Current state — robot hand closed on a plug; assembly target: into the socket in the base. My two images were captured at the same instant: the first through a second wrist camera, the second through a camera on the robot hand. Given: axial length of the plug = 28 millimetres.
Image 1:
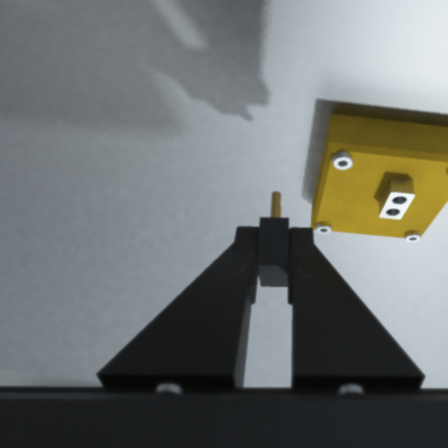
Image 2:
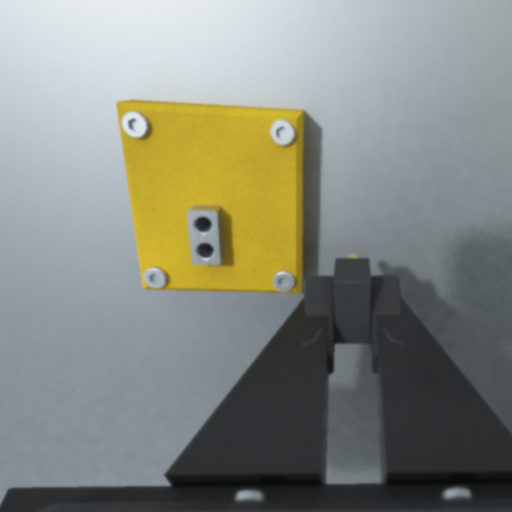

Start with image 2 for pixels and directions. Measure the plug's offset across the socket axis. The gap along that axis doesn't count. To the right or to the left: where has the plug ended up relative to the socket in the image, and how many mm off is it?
To the right, 44.1 mm
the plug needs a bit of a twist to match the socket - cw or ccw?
cw
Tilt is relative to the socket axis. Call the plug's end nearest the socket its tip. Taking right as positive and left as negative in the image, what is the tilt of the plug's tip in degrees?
3°
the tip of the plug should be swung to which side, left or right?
left
